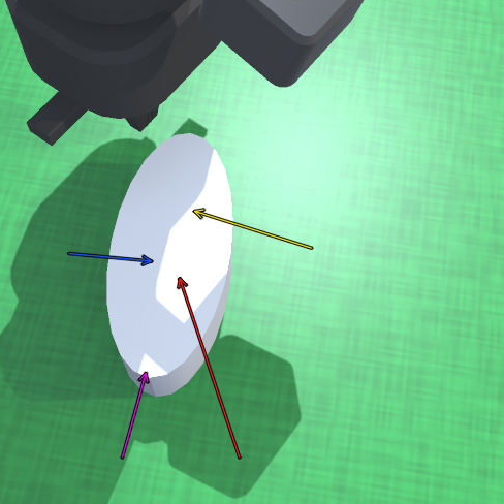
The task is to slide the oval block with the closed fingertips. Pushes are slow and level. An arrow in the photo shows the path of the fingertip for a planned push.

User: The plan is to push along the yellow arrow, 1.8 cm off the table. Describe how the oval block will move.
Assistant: It slides, and turns counterclockwise by about 25° (seen from above).

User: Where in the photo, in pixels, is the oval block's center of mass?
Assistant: [173, 261]

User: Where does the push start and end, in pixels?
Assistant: From [311, 248] to [194, 211]
